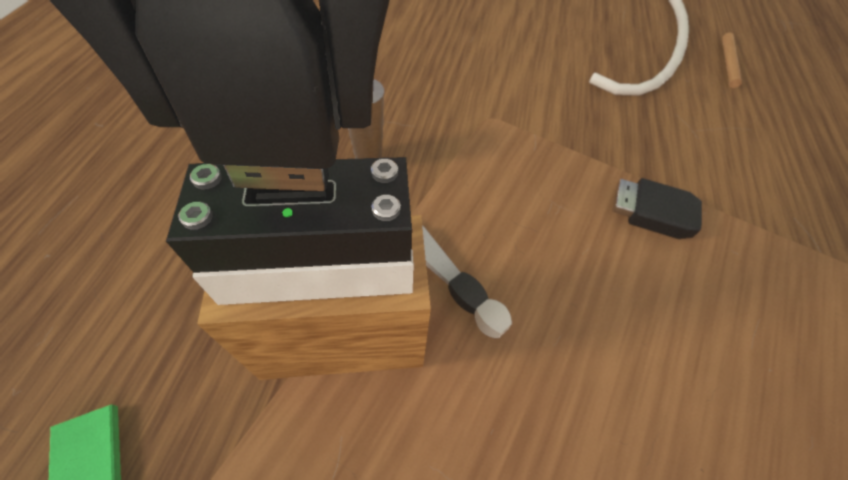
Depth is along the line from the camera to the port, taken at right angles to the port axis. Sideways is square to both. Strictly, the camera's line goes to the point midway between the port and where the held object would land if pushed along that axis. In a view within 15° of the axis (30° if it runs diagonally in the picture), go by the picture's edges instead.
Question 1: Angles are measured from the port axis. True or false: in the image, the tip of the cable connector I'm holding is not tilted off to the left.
False
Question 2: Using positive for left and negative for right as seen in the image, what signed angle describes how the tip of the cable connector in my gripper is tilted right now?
2°
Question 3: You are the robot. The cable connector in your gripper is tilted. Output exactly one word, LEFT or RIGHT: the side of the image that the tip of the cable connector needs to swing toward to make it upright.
RIGHT
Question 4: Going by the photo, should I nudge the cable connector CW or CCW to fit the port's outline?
Nudge it 5° CCW.
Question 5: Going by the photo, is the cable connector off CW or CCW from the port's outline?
It's off 5° CW.
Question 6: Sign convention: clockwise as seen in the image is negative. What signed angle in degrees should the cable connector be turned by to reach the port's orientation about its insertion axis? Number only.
5
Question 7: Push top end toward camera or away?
toward
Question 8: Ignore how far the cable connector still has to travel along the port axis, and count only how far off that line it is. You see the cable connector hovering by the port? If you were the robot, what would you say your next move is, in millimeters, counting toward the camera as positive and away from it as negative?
-1.9 mm
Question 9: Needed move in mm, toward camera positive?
-1.9 mm
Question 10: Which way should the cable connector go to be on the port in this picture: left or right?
right
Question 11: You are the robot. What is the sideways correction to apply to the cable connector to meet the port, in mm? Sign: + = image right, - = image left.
+0.7 mm
